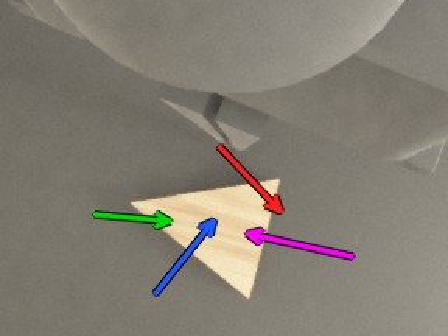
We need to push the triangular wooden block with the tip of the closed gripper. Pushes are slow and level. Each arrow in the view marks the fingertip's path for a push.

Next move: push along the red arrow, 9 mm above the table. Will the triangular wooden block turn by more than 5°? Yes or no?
Yes
